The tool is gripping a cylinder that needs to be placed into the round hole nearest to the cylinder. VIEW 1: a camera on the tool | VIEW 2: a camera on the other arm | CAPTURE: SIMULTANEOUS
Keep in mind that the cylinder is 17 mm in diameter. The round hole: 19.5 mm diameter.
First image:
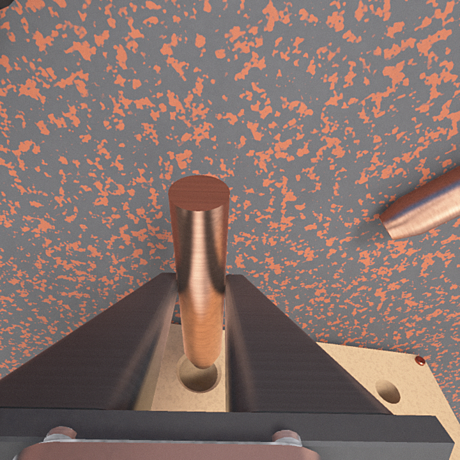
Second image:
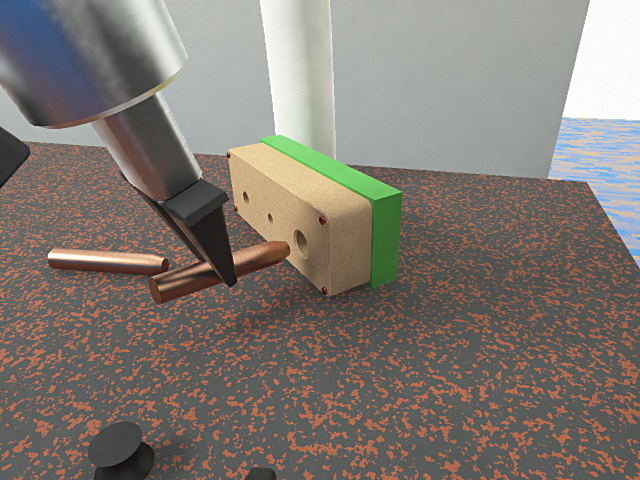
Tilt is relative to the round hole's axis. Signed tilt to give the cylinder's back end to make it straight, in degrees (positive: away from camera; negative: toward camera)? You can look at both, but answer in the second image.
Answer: +12°

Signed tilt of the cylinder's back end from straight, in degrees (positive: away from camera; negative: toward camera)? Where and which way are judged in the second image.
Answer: -12°
